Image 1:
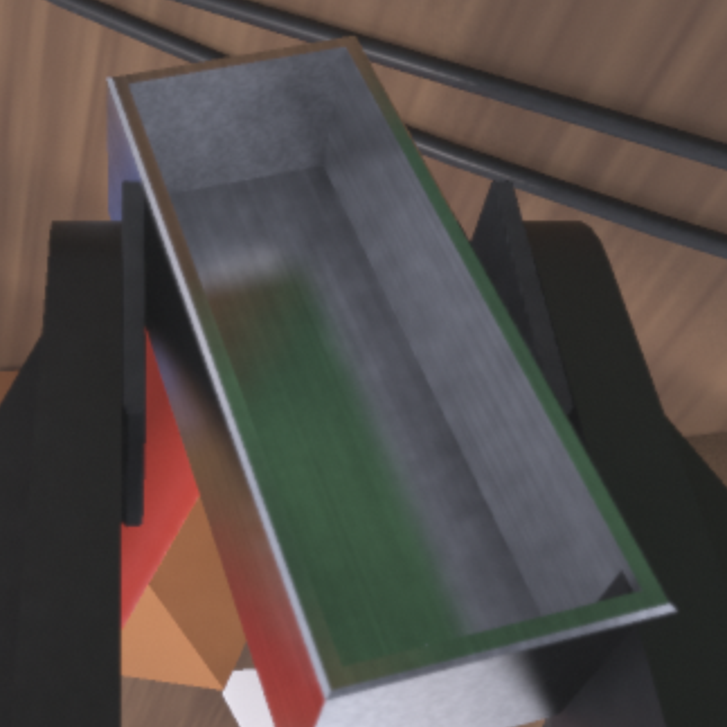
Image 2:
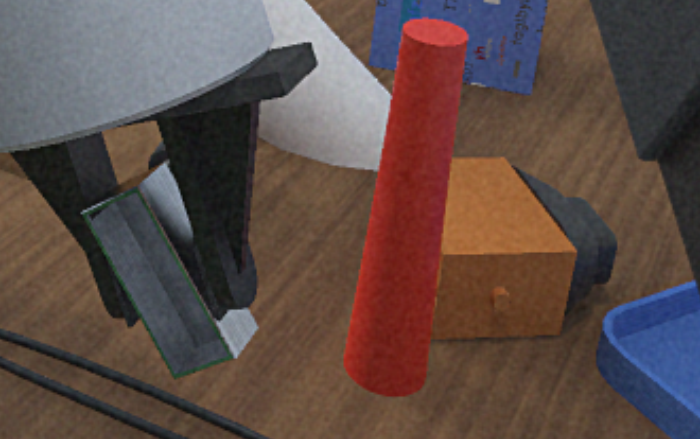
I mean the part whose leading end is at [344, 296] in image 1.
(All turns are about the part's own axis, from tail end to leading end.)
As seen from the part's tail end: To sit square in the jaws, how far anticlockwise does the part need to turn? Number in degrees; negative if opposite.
14

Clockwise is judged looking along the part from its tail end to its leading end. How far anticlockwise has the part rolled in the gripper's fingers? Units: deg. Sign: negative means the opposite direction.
-14
